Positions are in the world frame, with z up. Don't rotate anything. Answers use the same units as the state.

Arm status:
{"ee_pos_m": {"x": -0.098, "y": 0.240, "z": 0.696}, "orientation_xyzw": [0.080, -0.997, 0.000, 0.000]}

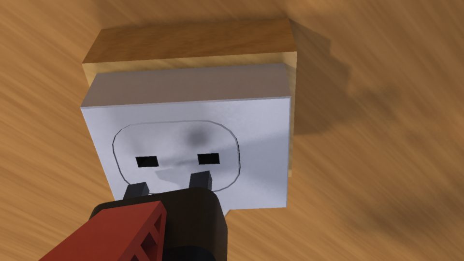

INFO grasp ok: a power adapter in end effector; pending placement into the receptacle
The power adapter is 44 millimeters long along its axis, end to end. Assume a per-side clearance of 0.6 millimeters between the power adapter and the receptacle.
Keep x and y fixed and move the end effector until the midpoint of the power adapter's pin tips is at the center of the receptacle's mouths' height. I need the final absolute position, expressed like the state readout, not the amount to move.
{"x": -0.098, "y": 0.240, "z": 0.686}
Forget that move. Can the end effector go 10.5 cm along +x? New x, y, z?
{"x": 0.007, "y": 0.240, "z": 0.696}
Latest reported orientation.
[0.080, -0.997, 0.000, 0.000]
